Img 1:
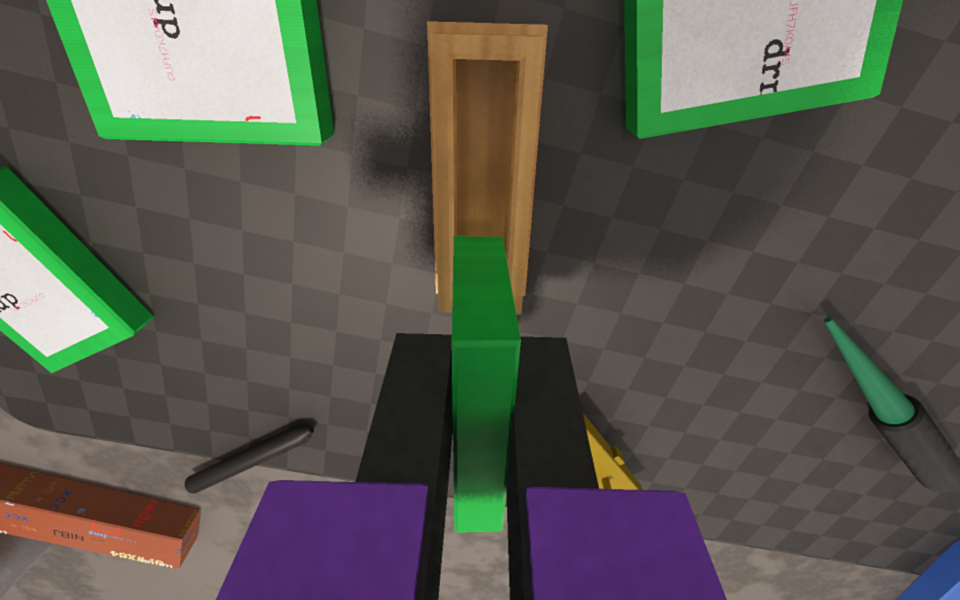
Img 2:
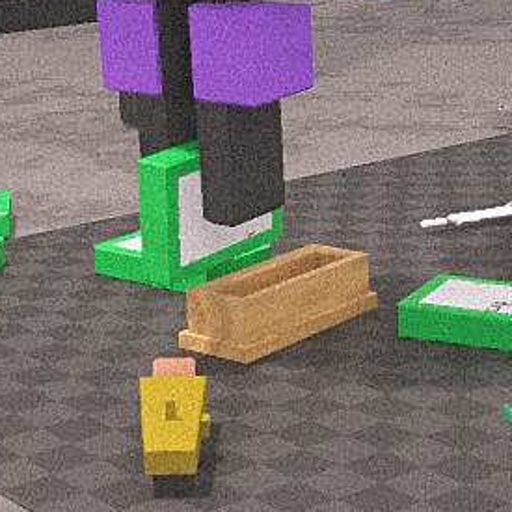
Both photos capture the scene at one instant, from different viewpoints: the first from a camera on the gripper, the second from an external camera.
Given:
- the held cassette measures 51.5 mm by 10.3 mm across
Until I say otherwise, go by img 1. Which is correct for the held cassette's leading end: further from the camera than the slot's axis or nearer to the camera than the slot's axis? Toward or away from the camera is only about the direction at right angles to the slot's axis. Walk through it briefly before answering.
Img 1: leading end at (475, 331), slot at (482, 196)
Img 2: leading end at (214, 259), slot at (280, 271)
Let g be the gap along the axis, d the offset away from img 1's camera, and s the offset to the right in img 1
s ≈ -0.2 mm
In img 1 it looks 32.0 mm out along the axis: 0.31 g + 0.95 d = 32.0
In img 2 it looks 3.9 mm out along the axis: 0.96 g - 0.22 d - 0.18 s = 3.9
Solving: g = 10.9 mm, d = 30.1 mm
Final answer: Further
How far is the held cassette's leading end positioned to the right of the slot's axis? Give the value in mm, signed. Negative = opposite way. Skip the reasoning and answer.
-0.2
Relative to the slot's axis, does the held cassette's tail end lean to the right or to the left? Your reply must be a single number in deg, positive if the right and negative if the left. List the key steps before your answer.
Leading end at (475, 331)
30 mm back along its center line: (480, 428)
If it were straight, that would be at (471, 422)
The difference has a component of 9.3 px to the right
At about 5.31 px/mm, that's 9.3 / 5.31 = 1.8 mm
Its tail end leans asin(1.8 / 30) = 3° that way, so its leading end points to the left
Final answer: 3
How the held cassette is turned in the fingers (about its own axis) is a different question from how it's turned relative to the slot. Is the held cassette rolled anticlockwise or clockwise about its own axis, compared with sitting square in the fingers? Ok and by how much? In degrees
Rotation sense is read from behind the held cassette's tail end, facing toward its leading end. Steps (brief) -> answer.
Across its leading end, its midline runs from (457, 331) to (493, 331)
Square in the fingers, that would run from (457, 331) to (493, 331)
So it's rolled about 0°
Final answer: 0°
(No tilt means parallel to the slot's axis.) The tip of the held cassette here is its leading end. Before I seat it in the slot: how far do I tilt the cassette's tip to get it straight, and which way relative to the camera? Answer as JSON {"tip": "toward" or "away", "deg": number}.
{"tip": "away", "deg": 3}
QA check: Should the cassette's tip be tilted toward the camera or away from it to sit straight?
The tip should be tilted 3° away from the camera.
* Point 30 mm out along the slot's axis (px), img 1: (480, 250)
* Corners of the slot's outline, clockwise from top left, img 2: (206, 288), (315, 248), (349, 254), (241, 296)
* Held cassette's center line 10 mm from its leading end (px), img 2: (213, 227)
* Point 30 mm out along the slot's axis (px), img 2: (278, 176)
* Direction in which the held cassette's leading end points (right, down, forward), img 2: [0.03, 0.94, 0.34]
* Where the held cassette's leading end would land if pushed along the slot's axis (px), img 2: (215, 294)
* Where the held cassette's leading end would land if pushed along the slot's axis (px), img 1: (476, 308)
